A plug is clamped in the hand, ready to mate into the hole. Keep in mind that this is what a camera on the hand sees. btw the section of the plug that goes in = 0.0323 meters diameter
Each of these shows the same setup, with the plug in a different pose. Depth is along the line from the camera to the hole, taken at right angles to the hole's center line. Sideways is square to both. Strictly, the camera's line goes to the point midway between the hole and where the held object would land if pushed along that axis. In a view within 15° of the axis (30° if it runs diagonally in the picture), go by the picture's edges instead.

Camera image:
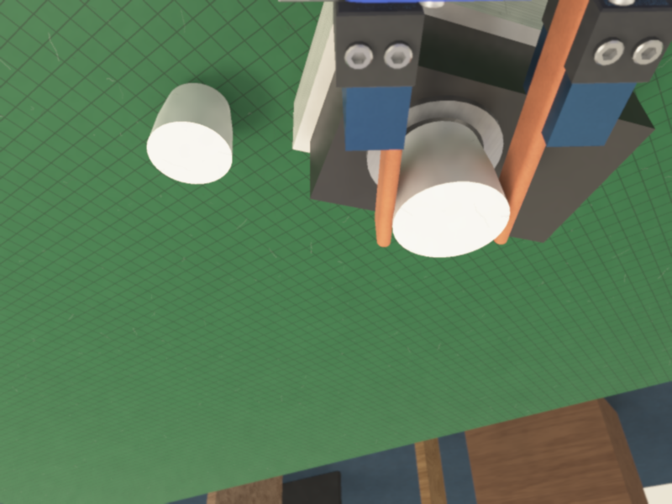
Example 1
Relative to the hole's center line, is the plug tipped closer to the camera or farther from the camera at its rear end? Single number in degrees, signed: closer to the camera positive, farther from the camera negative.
0

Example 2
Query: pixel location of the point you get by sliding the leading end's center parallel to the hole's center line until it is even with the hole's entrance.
(435, 150)

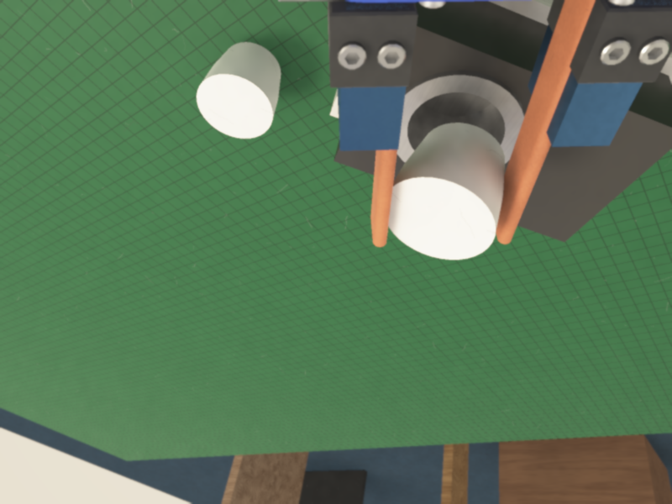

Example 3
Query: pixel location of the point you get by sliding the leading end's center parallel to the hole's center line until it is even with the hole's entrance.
(463, 133)

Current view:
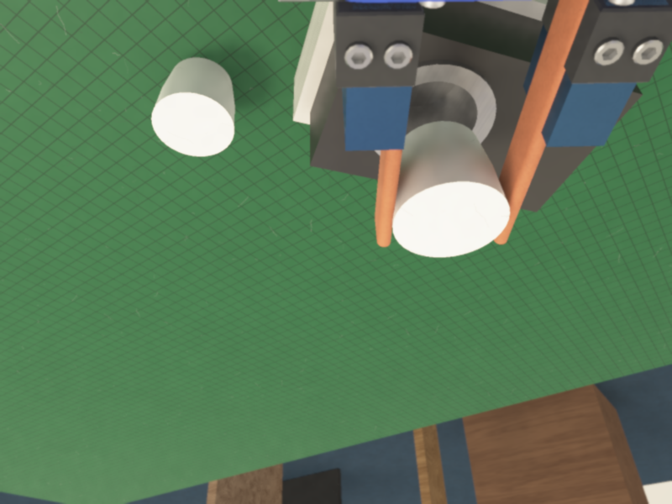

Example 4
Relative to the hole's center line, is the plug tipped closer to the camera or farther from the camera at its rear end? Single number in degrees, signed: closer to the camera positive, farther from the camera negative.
0

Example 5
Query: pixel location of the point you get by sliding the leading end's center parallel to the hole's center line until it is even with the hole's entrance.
(429, 121)

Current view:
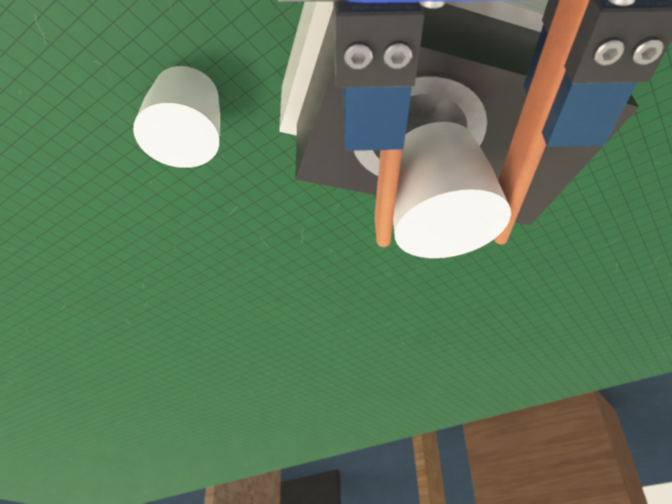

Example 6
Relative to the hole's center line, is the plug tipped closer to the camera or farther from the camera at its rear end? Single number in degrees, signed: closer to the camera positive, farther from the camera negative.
-5

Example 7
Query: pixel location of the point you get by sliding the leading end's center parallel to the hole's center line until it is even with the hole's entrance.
(428, 134)

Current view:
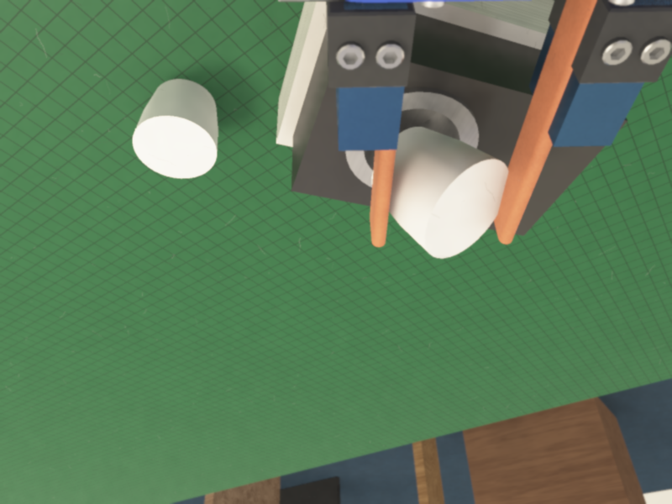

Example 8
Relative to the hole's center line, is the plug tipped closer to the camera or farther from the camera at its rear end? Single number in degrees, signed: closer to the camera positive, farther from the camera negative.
1

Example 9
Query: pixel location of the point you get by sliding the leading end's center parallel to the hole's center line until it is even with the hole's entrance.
(401, 147)

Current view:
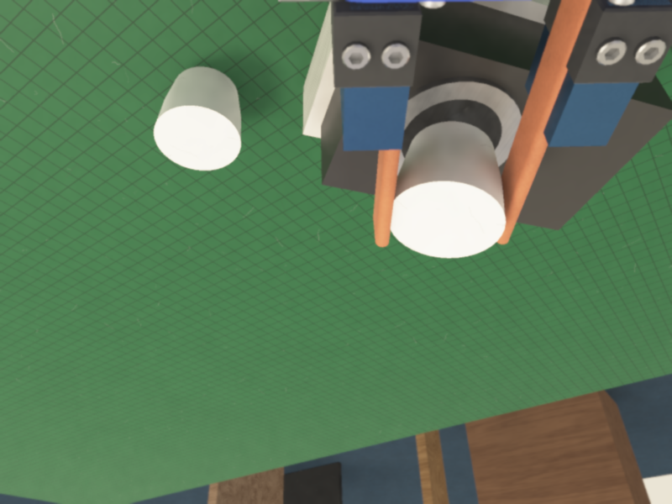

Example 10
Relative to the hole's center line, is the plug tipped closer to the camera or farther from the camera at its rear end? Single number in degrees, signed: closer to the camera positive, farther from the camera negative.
4

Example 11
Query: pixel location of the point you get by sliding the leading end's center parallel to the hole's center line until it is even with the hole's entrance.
(449, 148)

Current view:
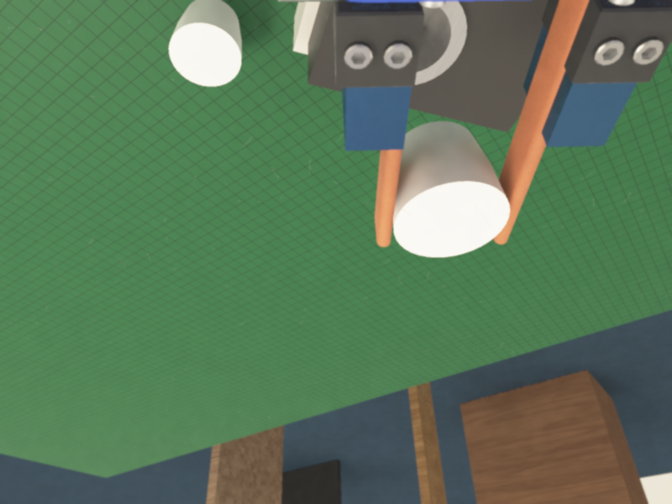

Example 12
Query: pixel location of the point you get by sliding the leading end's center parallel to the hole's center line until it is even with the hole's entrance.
(410, 38)

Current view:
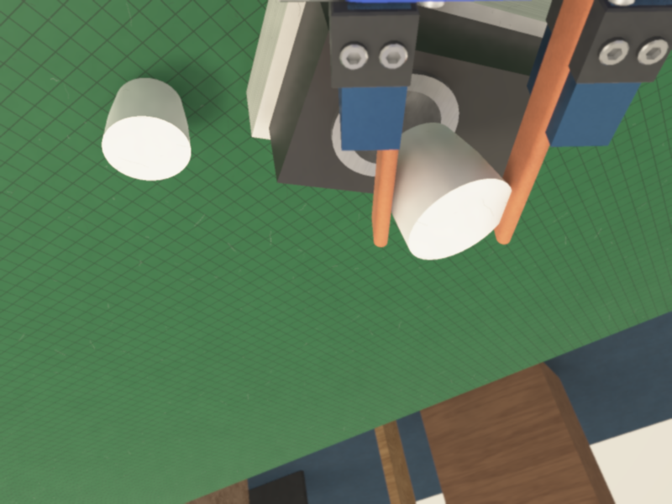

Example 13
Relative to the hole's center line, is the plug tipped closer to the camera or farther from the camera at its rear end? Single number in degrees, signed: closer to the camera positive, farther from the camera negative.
-5

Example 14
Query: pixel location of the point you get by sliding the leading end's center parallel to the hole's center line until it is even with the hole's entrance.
(403, 122)
